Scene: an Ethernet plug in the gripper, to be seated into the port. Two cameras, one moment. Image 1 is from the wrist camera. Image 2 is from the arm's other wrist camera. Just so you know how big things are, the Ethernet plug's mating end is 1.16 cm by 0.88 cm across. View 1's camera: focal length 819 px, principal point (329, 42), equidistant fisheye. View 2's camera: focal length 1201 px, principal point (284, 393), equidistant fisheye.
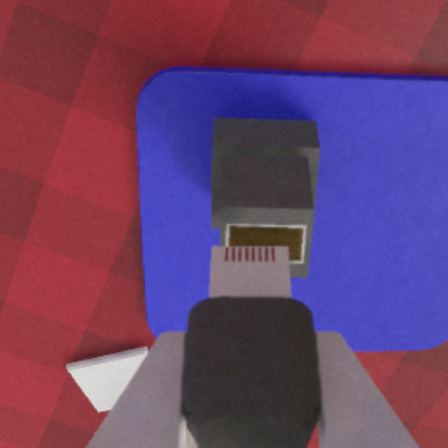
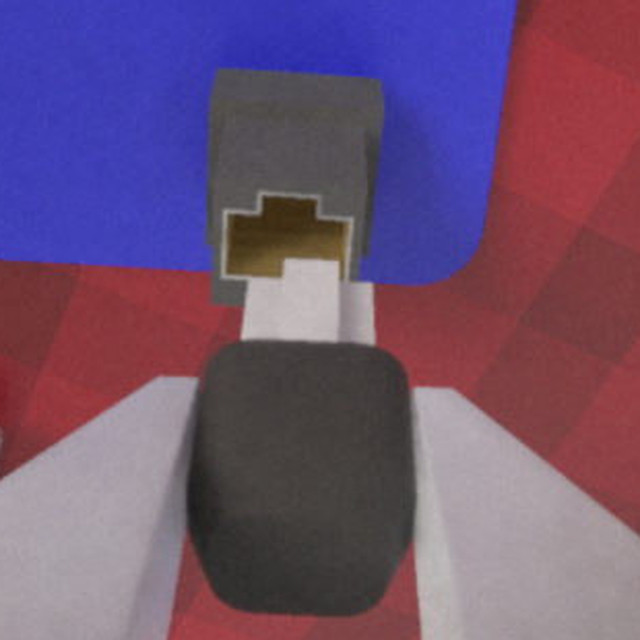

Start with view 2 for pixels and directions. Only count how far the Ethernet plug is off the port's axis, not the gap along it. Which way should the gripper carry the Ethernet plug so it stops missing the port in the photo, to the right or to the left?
It should carry it to the left.
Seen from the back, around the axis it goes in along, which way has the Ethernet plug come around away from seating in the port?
Counterclockwise
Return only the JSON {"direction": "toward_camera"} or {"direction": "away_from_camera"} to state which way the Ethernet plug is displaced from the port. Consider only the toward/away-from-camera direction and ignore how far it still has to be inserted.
{"direction": "away_from_camera"}
